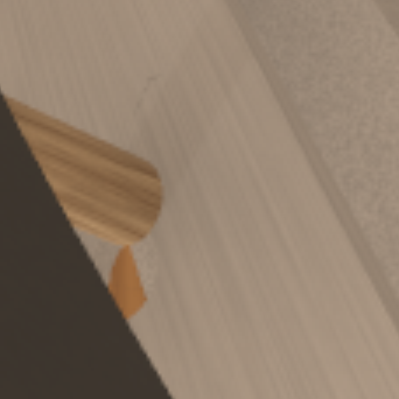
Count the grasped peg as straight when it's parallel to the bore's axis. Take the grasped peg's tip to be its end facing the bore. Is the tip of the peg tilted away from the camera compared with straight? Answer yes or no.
yes

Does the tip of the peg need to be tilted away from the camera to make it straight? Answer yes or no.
no

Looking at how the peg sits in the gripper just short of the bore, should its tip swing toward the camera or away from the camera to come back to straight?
Its tip should swing 5° toward the camera.

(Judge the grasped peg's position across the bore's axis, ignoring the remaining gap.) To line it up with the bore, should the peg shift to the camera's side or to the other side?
the camera's side

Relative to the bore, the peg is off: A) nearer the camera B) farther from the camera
B

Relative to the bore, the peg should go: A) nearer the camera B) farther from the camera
A

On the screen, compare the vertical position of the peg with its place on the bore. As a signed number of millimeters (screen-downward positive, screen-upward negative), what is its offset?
-7.5 mm

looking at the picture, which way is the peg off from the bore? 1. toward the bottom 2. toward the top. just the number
2
